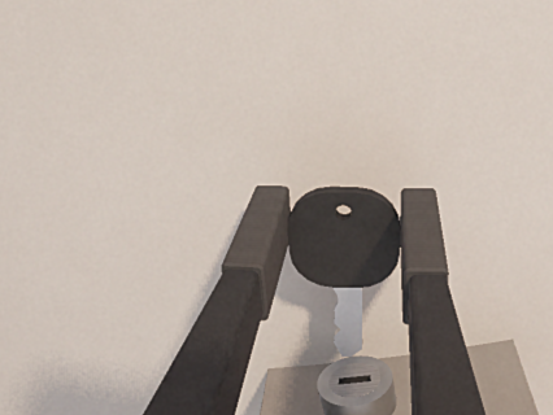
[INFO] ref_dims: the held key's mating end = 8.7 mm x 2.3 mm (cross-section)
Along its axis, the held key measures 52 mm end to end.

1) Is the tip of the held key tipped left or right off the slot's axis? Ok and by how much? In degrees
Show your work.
Tip at (346, 353)
50 mm back along its center line: (343, 197)
If it were straight, that would be at (315, 196)
The difference has a component of 27.2 px right
At about 4.15 px/mm, that's 27.2 / 4.15 = 6.6 mm
Its tail end leans asin(6.6 / 50) = 8° that way, so its tip points left
Answer: left, 8 degrees
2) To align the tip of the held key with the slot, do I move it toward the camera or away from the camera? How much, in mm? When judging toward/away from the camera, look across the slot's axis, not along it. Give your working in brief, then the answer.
Tip at (346, 353), slot at (354, 379)
Gap along the axis ≈ 7.2 mm
Pushed straight in, it lands at (350, 372)
Its miss has a component of 8.2 px away from the camera
Scale that way ≈ 2.28 px/mm
Offset = 8.2 / 2.28 = 3.6 mm
Answer: toward, 3.6 mm
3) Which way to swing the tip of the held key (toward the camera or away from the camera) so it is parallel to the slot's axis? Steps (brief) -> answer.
If it were straight, the held key would be seen about 50° from end-on
It's seen about 48° from end-on
Its tail end leans 50 - 48 = 2° toward the camera, so its tip points away from the camera
Answer: toward
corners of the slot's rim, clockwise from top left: (338, 378), (370, 375), (371, 381), (338, 384)
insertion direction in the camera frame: [0.13, 0.94, 0.31]
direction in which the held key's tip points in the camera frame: [-0.01, 0.94, 0.33]
